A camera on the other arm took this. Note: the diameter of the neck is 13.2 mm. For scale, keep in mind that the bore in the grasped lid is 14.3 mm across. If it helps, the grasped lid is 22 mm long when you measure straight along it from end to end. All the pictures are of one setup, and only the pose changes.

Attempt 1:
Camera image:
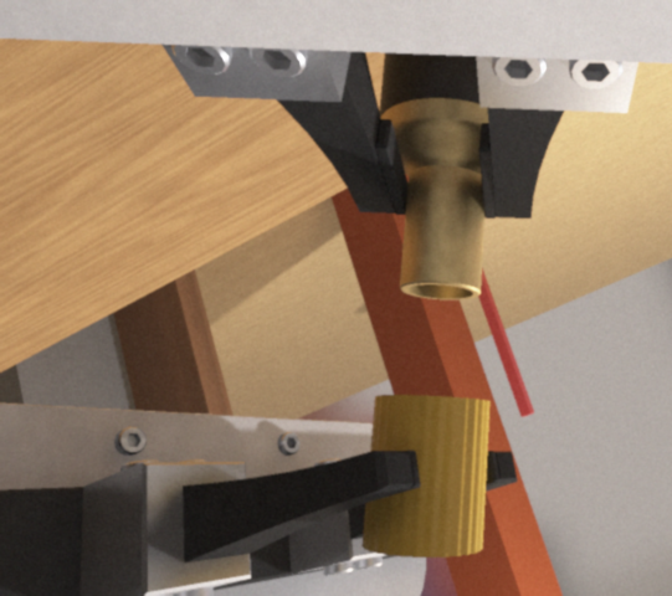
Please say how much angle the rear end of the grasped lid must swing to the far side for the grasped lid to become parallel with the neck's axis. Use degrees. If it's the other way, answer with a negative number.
0
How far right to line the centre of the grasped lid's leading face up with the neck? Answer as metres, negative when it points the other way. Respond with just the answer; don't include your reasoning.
0.0000

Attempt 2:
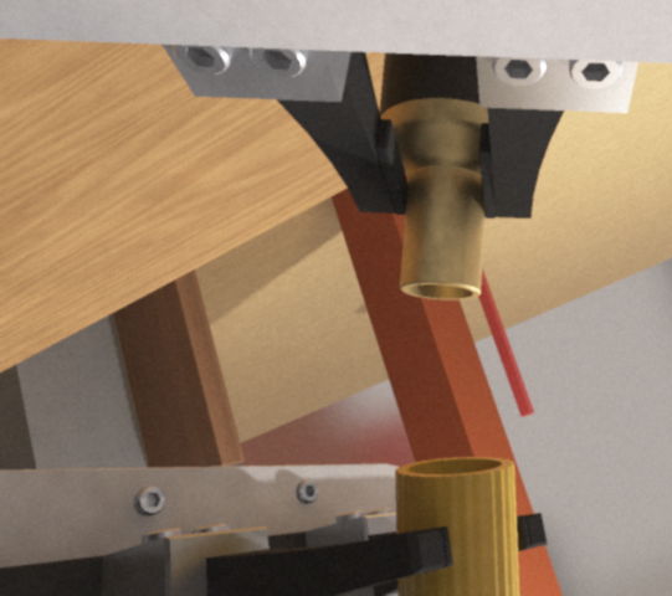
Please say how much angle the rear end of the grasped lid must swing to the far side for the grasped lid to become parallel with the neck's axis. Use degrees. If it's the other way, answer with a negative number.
-6
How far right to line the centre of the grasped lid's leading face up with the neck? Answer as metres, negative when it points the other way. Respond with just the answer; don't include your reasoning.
-0.0041

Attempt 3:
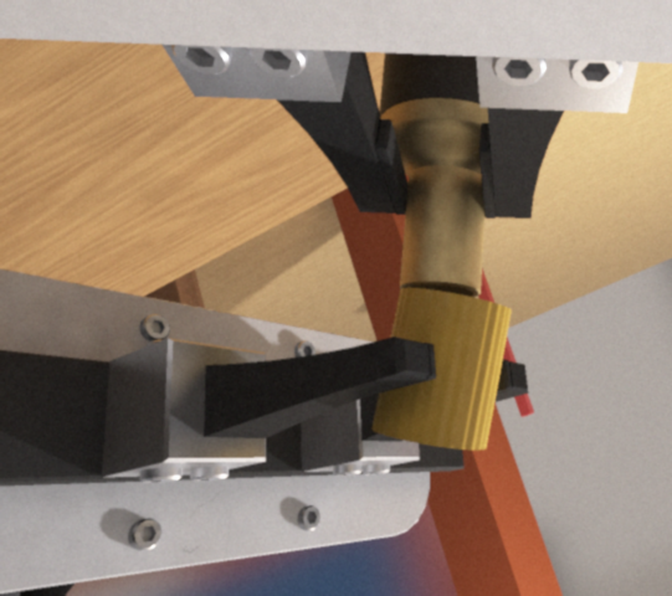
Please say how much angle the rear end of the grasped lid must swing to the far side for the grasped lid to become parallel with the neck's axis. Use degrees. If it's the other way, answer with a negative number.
-6
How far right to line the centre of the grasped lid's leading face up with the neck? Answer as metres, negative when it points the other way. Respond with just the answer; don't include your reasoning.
-0.0027

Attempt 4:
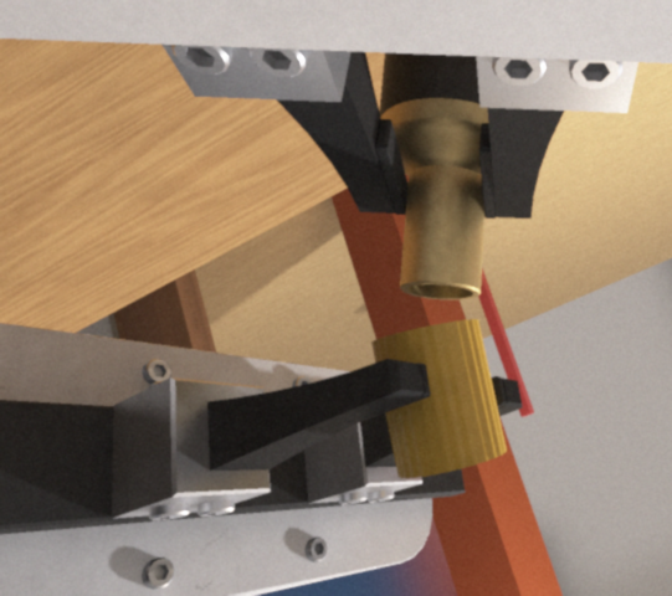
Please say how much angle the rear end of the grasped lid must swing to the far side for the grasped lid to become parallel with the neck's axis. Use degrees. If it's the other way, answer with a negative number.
-4
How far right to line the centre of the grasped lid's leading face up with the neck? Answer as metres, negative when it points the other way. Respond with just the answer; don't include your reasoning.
+0.0020

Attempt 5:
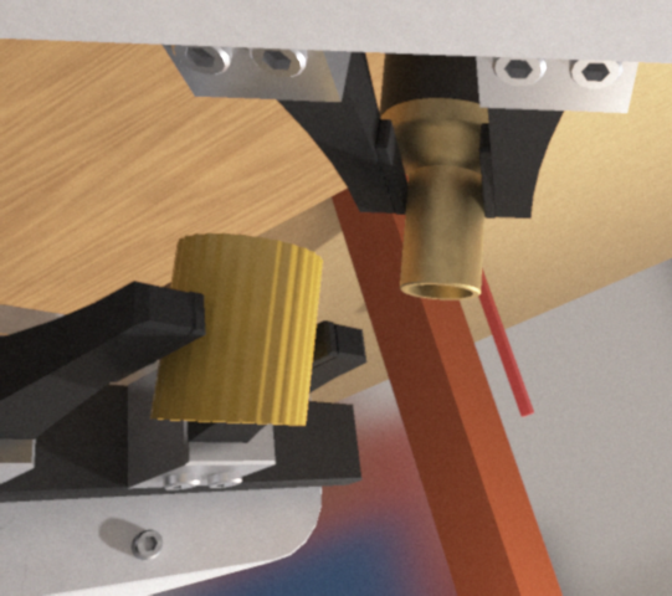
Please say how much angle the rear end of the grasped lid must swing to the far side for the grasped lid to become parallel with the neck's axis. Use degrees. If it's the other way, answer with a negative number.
0
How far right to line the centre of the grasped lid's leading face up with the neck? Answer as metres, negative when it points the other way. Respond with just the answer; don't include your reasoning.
+0.0271

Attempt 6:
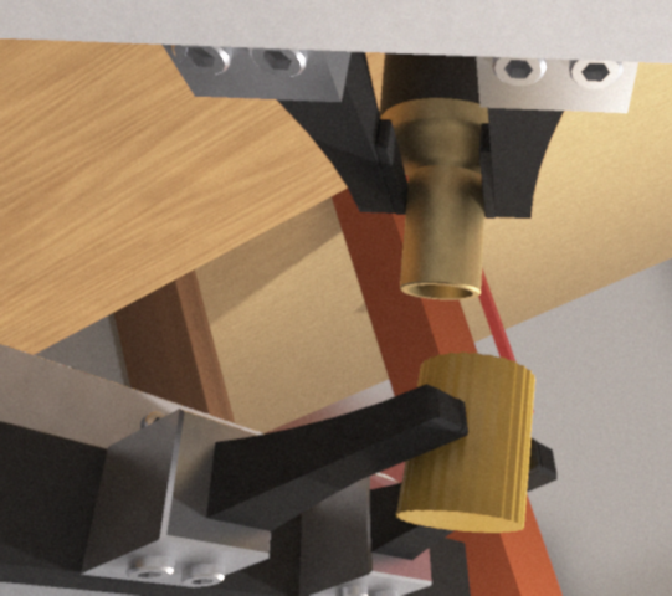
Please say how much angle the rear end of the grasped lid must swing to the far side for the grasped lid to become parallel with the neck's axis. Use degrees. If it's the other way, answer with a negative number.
+15
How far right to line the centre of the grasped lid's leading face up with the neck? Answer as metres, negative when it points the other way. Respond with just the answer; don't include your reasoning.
-0.0068

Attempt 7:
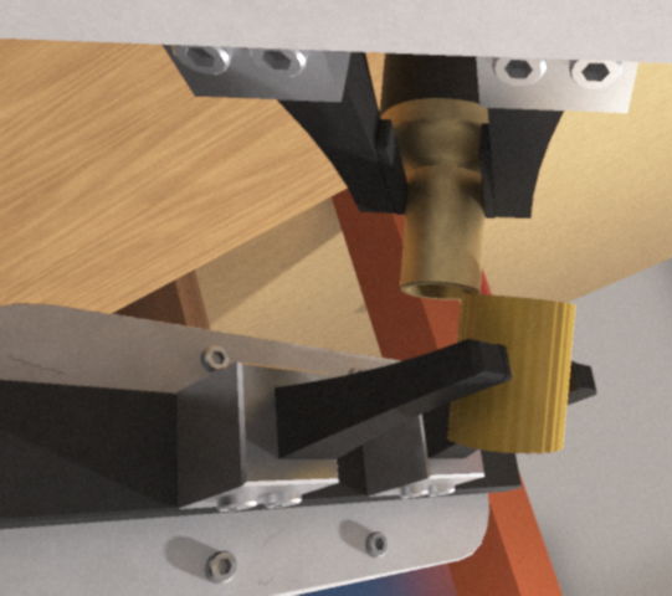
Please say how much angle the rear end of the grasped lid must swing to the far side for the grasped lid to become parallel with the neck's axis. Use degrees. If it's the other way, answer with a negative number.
-9
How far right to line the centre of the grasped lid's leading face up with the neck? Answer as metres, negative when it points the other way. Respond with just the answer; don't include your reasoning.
-0.0125

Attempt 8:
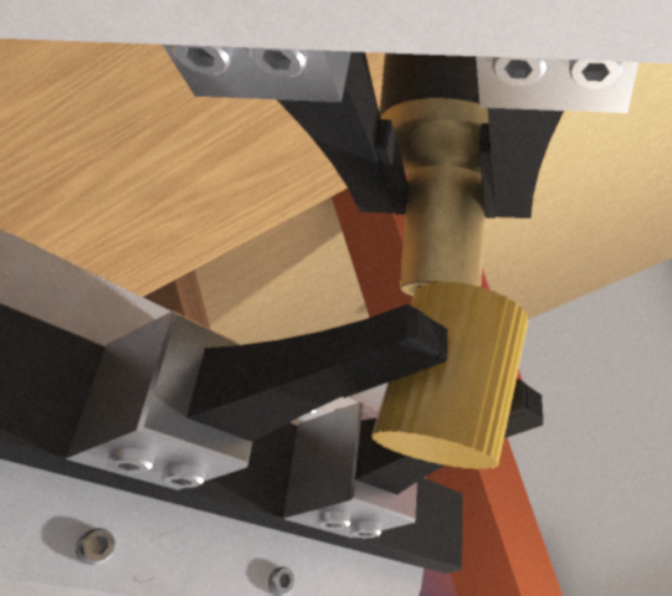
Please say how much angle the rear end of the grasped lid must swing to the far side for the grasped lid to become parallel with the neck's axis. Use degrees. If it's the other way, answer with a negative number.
+13
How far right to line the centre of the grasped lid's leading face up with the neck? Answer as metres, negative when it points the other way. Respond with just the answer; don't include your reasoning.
-0.0050
